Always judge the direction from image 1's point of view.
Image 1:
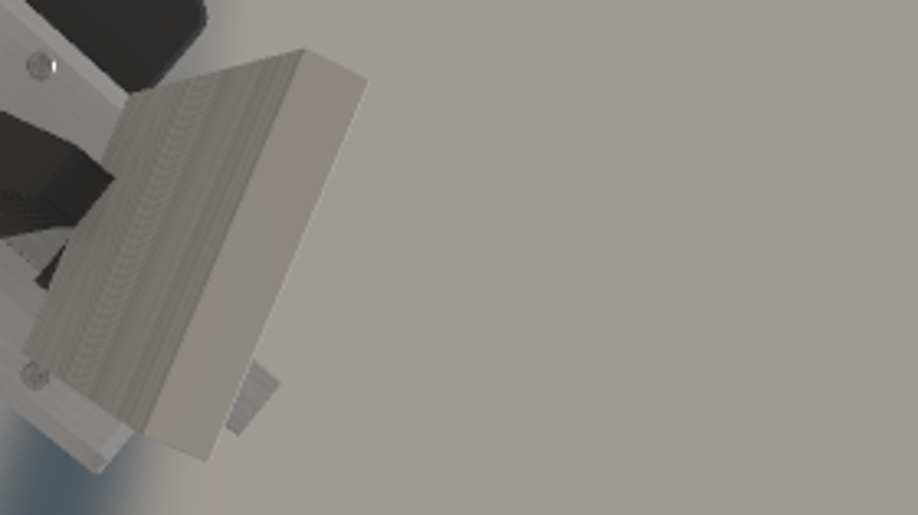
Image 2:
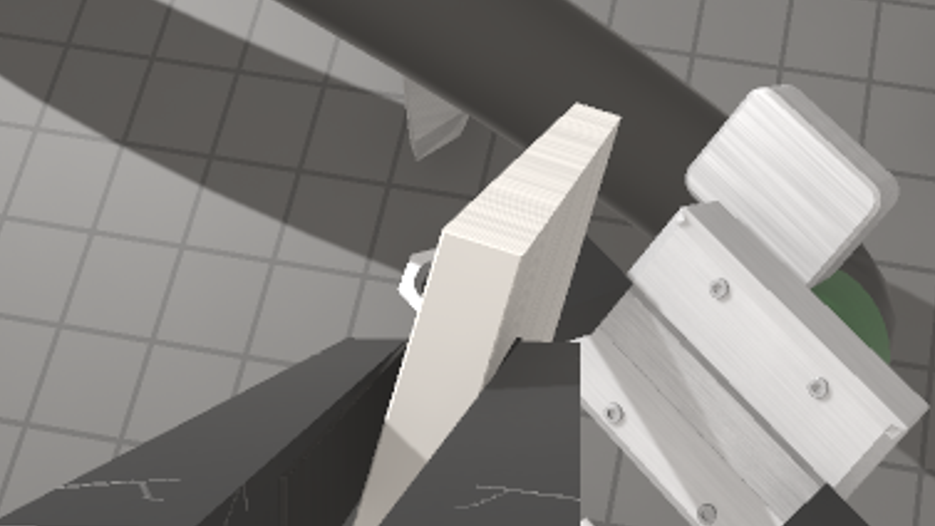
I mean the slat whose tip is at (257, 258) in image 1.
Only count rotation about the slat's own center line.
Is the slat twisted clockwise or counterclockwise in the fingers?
Counterclockwise
